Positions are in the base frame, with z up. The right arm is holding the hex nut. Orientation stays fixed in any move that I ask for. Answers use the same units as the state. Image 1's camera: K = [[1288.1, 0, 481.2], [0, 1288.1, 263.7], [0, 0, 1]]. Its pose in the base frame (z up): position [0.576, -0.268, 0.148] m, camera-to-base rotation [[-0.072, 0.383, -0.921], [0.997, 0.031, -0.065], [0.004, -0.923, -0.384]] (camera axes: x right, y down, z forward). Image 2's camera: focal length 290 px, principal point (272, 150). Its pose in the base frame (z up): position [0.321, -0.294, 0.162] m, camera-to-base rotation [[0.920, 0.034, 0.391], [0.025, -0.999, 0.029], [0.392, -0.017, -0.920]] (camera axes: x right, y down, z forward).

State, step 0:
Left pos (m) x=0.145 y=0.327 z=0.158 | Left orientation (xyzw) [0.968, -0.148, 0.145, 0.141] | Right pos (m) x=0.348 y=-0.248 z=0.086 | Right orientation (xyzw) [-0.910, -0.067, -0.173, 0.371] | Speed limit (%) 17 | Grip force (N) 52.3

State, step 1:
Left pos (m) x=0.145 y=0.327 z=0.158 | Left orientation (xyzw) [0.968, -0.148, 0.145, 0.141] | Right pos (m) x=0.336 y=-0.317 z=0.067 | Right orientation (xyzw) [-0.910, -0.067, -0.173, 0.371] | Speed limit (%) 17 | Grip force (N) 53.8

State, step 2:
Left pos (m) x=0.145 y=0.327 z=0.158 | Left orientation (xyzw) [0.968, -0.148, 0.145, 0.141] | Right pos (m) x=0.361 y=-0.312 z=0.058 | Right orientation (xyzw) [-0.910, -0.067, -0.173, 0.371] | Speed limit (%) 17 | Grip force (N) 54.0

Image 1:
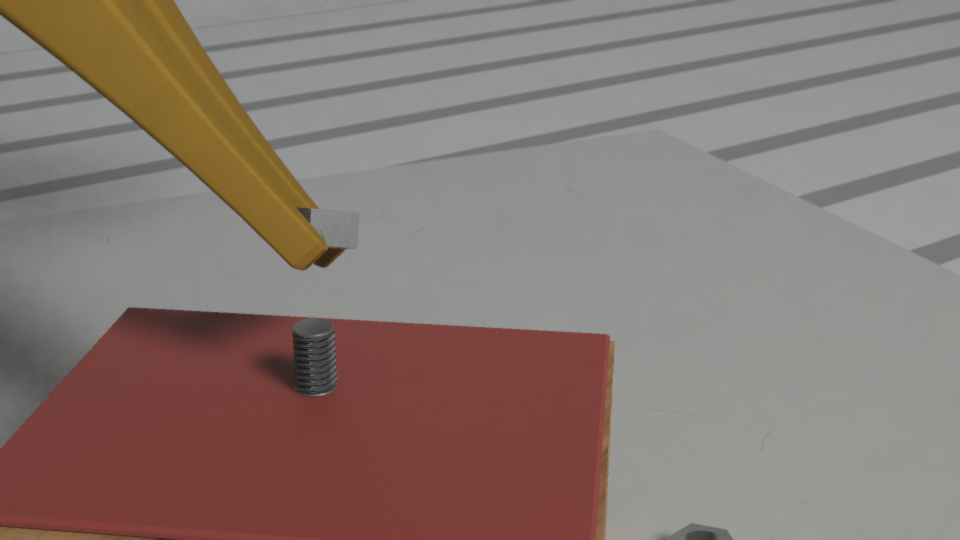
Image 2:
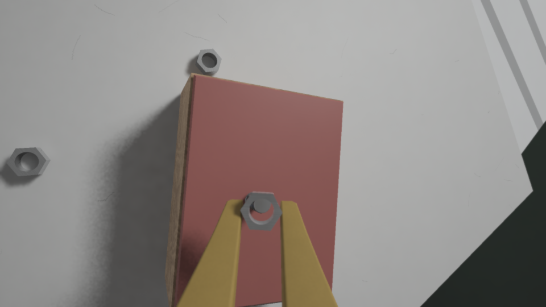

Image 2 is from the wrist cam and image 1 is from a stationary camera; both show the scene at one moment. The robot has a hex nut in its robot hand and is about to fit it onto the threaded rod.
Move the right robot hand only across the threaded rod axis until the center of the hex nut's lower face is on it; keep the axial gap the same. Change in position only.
x=0.006 y=0.000 z=0.000
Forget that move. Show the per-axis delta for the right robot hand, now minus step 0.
x=0.013 y=-0.064 z=-0.028
